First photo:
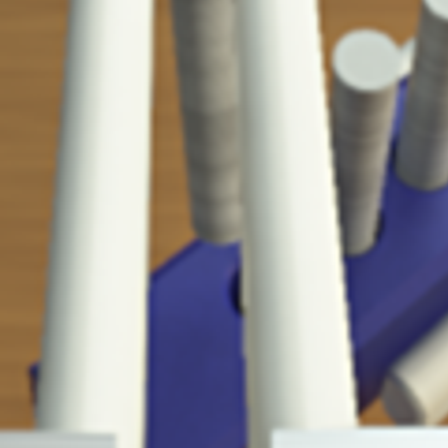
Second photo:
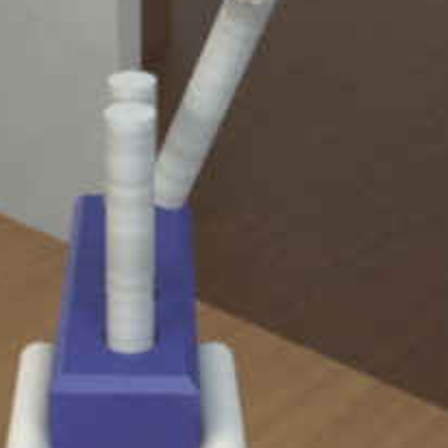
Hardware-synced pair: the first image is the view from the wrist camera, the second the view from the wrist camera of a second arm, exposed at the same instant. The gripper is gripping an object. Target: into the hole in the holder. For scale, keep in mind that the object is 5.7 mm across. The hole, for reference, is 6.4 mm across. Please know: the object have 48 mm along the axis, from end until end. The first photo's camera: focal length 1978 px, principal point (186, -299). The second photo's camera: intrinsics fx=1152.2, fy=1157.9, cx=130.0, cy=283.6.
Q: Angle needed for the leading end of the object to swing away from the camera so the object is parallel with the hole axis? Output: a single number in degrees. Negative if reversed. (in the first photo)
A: 21
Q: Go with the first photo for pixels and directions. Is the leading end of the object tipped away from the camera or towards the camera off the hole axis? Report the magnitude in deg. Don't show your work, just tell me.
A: 21° towards
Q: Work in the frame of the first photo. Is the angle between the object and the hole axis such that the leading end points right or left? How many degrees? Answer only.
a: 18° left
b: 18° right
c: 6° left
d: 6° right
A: d
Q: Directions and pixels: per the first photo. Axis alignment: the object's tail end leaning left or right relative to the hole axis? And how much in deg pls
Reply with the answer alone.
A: 6° left
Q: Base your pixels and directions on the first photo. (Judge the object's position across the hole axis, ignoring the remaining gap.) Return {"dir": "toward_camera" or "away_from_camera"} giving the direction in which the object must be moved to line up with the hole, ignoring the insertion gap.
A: {"dir": "toward_camera"}
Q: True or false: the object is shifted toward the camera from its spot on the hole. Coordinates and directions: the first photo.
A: False
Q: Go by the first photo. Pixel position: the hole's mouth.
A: (262, 288)
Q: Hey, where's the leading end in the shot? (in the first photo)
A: (221, 221)
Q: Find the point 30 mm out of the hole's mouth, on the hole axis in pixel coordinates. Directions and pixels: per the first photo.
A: (273, 130)
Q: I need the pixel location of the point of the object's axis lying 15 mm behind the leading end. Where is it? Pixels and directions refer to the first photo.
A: (210, 91)
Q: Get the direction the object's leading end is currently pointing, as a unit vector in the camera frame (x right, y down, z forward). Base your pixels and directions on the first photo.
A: [0.07, 0.88, 0.47]
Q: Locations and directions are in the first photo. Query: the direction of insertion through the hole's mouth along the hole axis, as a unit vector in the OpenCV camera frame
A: [0.00, 0.66, 0.75]
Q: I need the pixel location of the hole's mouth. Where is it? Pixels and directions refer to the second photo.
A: (133, 255)
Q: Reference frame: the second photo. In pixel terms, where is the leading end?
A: (165, 195)
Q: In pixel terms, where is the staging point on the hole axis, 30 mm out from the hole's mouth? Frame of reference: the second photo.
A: (133, 48)
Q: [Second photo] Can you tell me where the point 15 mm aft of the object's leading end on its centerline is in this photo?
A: (203, 106)
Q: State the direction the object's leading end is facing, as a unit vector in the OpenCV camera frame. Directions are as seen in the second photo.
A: [-0.32, 0.72, 0.62]
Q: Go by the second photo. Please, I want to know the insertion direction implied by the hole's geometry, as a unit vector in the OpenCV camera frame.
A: [0.00, 0.87, 0.50]
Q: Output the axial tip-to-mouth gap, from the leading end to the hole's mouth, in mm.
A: 8.7
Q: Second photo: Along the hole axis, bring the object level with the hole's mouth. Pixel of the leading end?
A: (164, 250)
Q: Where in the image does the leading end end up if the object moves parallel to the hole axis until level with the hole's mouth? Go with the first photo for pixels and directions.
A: (220, 263)
